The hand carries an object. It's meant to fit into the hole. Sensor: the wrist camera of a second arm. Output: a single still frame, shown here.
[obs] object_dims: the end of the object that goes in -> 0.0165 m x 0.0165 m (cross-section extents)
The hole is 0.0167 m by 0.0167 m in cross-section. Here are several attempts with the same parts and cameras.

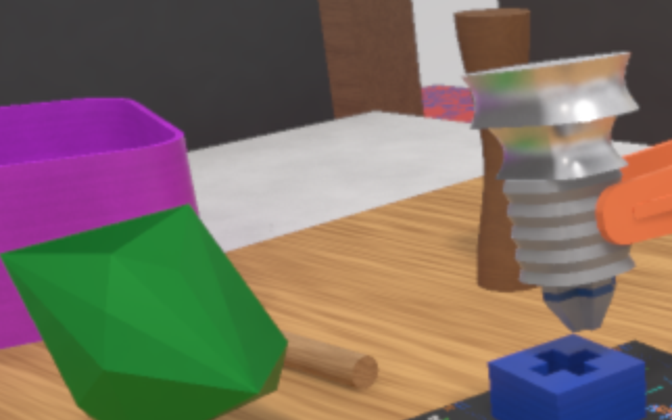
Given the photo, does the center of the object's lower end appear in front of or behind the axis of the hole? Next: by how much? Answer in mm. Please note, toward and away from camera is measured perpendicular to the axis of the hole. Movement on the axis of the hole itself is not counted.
Behind, 1.9 mm

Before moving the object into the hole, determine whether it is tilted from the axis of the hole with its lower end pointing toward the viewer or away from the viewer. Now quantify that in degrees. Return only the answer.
Toward, 6.2°

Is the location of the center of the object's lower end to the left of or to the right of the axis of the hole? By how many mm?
Right, 4.9 mm

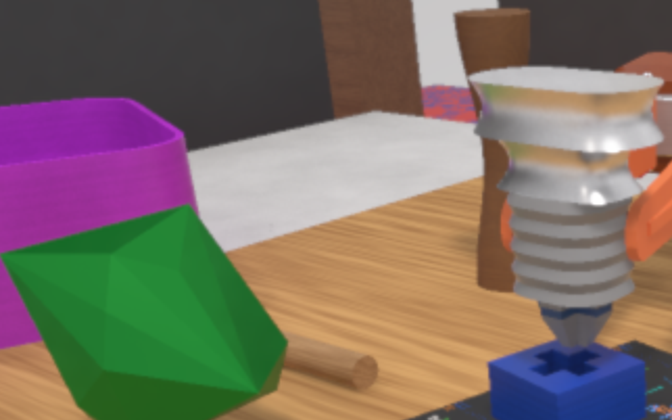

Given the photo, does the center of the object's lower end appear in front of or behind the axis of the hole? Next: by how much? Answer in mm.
0.0 mm

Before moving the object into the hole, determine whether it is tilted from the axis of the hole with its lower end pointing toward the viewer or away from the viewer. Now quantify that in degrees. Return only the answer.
0.0°

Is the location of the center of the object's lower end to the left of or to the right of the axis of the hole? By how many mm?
Right, 2.7 mm

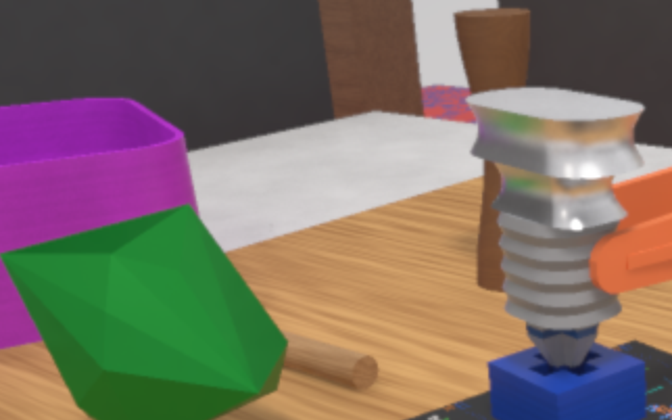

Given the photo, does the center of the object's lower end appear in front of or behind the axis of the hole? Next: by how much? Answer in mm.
0.0 mm

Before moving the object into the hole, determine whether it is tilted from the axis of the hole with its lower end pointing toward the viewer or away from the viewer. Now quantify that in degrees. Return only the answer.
0.0°

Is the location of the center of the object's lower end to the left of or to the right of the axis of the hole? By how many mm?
0.0 mm

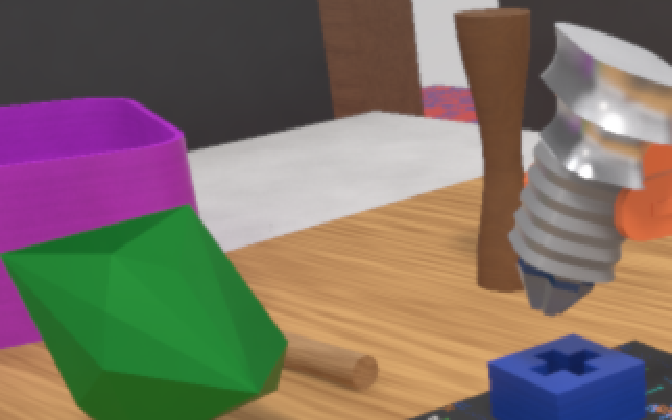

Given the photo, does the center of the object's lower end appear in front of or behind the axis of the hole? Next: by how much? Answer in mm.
Behind, 1.3 mm

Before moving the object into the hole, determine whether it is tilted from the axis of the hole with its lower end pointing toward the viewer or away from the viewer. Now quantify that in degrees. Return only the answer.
Away, 1.8°

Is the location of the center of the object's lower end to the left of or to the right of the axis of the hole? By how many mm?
Left, 4.0 mm

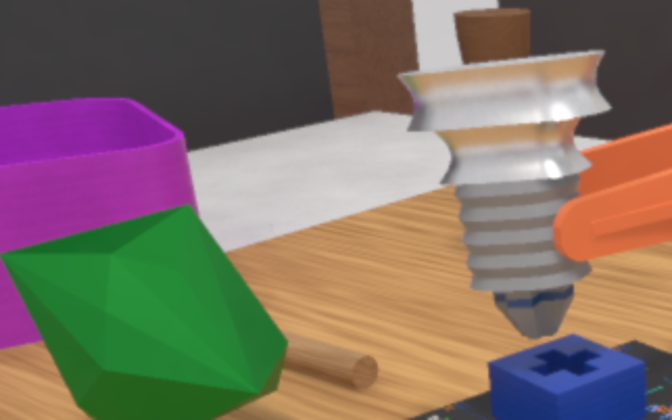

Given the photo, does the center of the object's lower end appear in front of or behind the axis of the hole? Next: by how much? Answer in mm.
In front, 4.0 mm

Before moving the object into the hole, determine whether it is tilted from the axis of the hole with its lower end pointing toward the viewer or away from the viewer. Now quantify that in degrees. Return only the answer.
Toward, 5.5°

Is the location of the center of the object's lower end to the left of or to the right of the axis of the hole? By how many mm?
Left, 5.4 mm

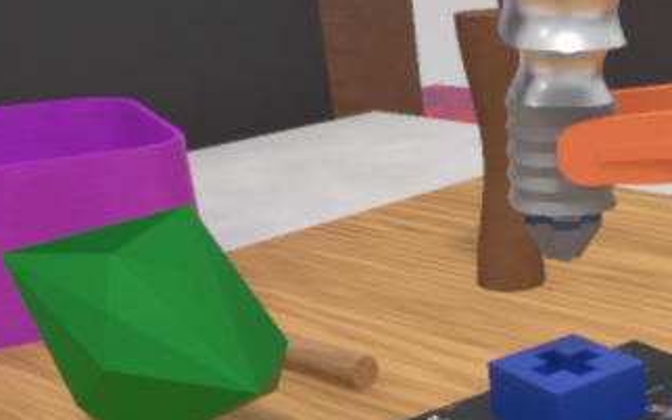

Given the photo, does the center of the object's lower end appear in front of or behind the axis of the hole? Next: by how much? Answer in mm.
Behind, 1.7 mm

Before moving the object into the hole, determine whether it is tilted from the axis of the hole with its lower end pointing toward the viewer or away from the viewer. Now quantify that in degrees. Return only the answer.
Away, 1.0°

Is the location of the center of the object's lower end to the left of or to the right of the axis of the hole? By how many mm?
Right, 0.6 mm

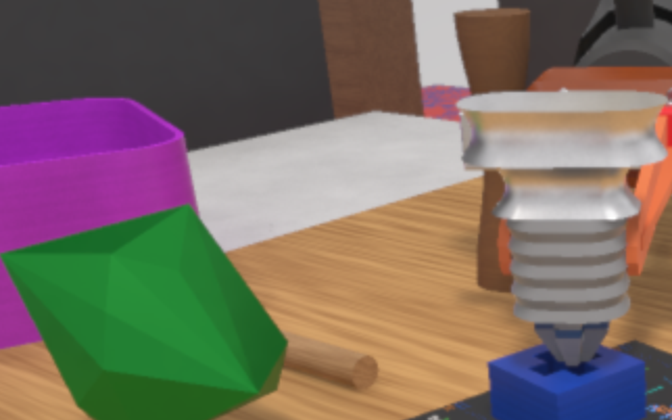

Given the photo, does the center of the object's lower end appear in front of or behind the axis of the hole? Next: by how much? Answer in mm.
Behind, 0.4 mm

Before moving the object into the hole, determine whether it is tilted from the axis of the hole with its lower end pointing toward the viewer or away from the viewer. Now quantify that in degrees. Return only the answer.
0.0°

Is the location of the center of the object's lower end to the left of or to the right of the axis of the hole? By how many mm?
Right, 2.0 mm

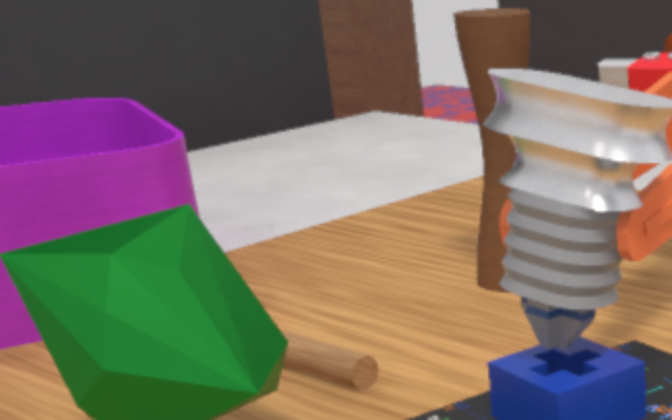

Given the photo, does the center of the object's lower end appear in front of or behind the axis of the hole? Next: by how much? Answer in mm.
Behind, 4.1 mm

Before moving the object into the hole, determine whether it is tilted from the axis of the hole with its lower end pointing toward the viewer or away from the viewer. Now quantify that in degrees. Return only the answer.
Toward, 1.8°

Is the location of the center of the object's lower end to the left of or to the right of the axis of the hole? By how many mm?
Left, 2.6 mm
